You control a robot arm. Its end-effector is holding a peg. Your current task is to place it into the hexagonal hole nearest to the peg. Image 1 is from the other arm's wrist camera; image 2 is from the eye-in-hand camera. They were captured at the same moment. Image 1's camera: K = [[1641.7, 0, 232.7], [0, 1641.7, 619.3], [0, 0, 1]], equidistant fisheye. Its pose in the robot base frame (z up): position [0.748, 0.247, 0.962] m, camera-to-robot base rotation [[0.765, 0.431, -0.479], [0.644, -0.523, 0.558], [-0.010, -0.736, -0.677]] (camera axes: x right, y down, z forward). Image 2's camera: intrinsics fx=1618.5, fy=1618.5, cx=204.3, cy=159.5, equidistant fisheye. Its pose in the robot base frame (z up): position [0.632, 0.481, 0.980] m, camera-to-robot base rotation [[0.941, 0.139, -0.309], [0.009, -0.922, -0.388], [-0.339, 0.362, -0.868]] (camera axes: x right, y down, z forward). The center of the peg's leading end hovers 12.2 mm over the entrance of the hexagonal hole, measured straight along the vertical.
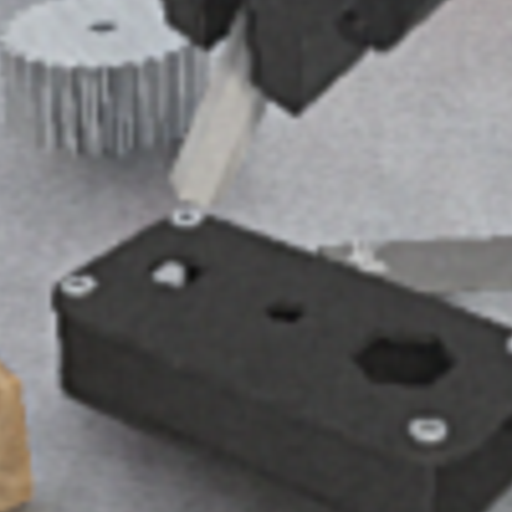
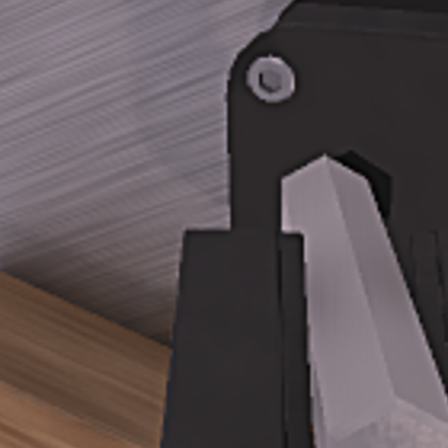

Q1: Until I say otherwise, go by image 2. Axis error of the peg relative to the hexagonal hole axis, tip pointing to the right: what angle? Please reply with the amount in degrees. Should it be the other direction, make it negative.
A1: -20

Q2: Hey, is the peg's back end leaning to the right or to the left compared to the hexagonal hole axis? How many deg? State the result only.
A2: right, 20°

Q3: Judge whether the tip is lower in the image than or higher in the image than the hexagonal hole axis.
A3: higher

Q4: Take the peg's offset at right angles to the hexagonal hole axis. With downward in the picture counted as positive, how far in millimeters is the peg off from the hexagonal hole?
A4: -4.4 mm

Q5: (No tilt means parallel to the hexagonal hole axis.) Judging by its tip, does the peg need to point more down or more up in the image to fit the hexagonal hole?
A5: up

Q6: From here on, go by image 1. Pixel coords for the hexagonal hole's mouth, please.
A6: [178, 269]

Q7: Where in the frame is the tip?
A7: [196, 192]

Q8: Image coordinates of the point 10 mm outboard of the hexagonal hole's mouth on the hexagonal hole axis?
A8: [176, 214]

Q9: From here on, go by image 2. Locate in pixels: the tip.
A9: [323, 200]

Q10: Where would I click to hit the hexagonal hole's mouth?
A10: [351, 194]

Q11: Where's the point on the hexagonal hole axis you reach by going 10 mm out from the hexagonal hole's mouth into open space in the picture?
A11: [325, 232]

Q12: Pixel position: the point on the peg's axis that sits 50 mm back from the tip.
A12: [375, 402]

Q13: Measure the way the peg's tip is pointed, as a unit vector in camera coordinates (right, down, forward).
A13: [0.00, -0.25, 0.97]

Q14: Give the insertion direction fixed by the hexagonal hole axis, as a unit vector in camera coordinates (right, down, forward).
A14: [0.34, -0.36, 0.87]

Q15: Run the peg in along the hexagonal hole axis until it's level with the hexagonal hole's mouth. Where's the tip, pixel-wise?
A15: [355, 155]

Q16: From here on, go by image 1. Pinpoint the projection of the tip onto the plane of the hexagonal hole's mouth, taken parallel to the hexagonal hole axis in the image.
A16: [198, 259]
